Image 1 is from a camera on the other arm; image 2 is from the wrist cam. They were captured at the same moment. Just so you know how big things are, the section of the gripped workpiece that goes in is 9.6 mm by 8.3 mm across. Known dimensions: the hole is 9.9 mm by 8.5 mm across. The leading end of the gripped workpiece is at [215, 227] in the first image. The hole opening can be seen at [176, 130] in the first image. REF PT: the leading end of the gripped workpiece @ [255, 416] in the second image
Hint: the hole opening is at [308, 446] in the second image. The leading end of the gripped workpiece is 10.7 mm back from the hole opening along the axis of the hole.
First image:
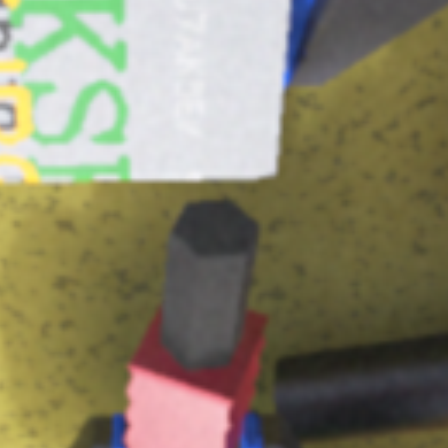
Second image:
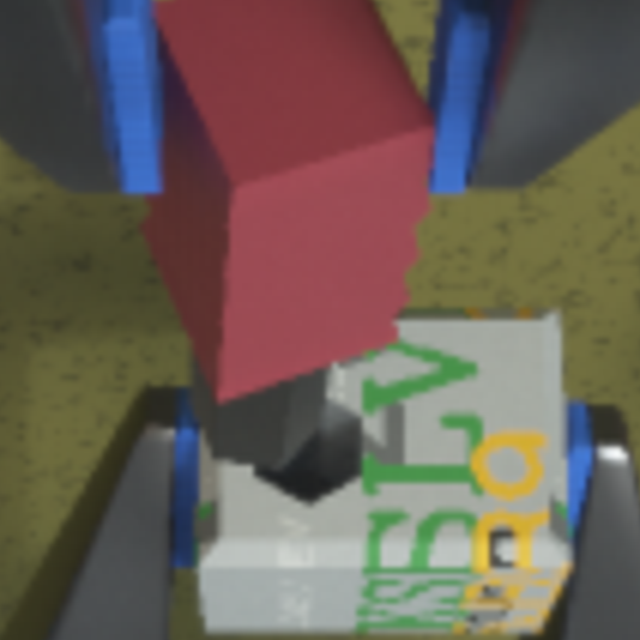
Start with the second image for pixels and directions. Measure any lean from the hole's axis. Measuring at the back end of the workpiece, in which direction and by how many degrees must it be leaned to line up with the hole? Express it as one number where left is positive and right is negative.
+3°

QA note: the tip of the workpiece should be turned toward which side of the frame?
Right

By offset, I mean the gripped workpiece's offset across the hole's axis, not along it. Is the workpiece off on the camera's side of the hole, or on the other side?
the camera's side

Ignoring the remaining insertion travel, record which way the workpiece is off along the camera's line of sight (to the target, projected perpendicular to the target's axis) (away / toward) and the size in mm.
Toward, 1.8 mm

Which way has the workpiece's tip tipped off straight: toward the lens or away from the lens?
Toward the lens, by 6°.

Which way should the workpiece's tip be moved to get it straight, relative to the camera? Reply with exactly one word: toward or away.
away

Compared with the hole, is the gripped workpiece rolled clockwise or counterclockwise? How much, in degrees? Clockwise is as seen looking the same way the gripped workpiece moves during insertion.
counterclockwise, 22 degrees

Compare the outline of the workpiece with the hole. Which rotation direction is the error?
Counterclockwise
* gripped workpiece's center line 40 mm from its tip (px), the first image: [187, 444]
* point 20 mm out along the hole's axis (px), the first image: [175, 282]
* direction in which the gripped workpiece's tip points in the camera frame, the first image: [0.01, -0.65, -0.76]
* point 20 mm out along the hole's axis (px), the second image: [312, 342]
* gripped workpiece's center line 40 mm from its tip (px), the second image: [290, 72]
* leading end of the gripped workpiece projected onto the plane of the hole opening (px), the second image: [256, 467]
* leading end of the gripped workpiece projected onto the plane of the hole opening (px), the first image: [218, 140]

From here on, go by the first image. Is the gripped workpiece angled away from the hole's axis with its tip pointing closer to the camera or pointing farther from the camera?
closer
